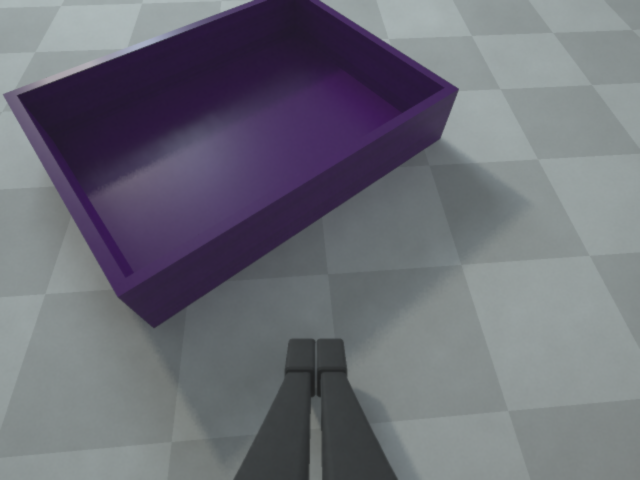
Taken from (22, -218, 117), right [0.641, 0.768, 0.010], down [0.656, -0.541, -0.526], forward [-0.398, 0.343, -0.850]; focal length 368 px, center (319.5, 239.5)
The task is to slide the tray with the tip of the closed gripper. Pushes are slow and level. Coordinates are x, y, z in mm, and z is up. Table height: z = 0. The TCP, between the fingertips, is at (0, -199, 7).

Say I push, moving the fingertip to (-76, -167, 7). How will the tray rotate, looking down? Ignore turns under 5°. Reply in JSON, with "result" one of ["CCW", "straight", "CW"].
{"result": "straight"}

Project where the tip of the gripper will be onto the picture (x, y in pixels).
(259, 155)

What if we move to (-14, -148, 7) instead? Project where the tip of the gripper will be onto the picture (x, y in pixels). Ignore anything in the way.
(401, 229)
